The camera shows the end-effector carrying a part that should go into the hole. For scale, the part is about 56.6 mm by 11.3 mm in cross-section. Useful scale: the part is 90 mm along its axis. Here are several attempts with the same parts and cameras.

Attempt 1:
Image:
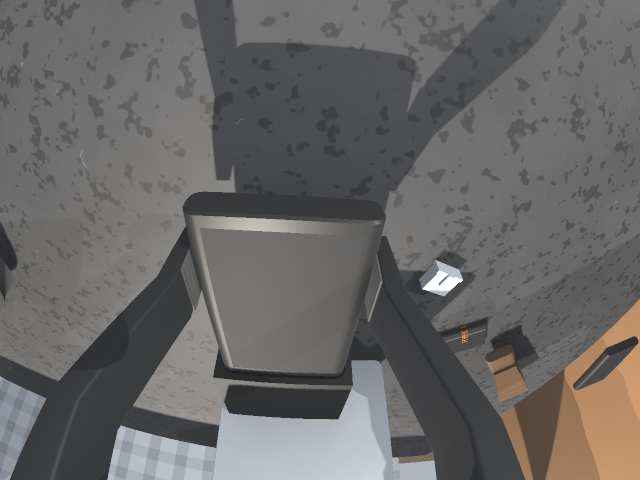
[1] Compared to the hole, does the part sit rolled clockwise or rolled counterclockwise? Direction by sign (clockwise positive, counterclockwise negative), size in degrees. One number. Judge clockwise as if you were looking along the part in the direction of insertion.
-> 0
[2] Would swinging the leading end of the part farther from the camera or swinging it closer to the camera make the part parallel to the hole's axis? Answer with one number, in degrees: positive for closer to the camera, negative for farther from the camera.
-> 0
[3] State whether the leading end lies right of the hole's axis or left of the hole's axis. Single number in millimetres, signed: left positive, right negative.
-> 0.0
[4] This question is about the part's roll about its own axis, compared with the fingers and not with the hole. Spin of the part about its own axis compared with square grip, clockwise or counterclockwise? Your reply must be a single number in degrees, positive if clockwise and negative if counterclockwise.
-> 0
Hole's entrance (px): (283, 364)
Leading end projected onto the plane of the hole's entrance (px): (283, 364)

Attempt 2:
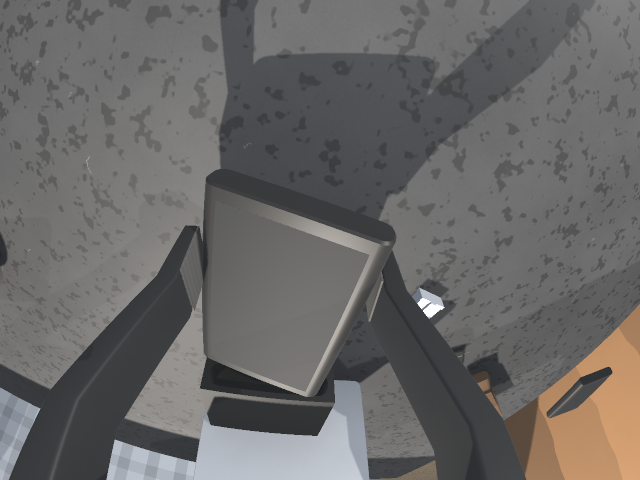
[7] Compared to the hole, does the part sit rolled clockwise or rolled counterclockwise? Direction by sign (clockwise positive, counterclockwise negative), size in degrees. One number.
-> +15
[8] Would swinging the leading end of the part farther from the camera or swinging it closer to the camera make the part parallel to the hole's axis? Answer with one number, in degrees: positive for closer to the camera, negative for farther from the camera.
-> 0
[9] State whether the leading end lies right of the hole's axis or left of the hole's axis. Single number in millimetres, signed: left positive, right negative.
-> +4.4
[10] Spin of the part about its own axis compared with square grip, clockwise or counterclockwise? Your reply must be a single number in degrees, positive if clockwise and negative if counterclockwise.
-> +15
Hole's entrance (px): (268, 380)
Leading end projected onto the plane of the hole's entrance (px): (259, 379)
